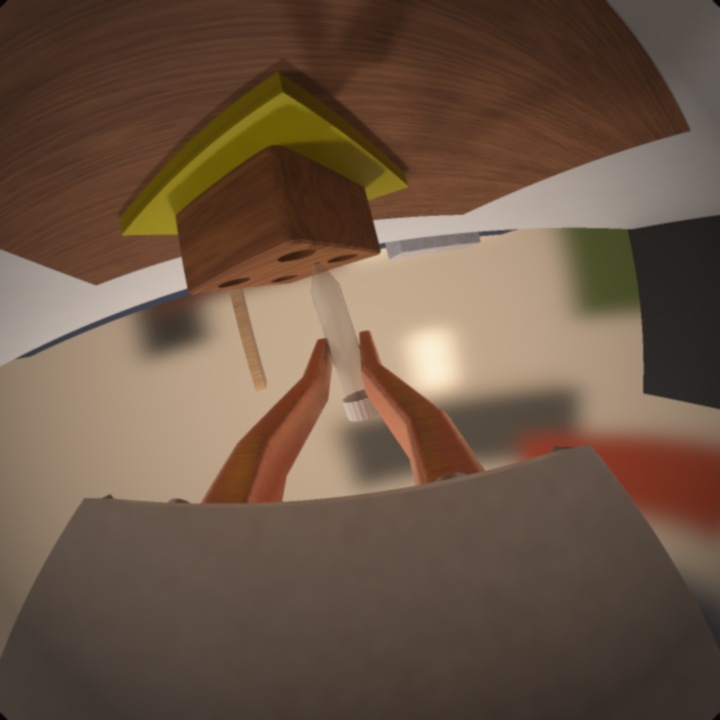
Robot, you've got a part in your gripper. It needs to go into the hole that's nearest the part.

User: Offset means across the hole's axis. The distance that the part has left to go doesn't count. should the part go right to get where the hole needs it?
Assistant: no
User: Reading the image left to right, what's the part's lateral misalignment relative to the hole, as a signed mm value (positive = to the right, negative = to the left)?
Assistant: +7 mm
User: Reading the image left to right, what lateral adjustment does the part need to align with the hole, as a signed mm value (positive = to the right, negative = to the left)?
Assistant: -7 mm
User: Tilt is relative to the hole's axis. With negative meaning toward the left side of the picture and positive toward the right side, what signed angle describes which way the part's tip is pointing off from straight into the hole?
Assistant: -4°
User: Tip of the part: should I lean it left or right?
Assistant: Right.
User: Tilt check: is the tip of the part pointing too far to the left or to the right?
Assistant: left
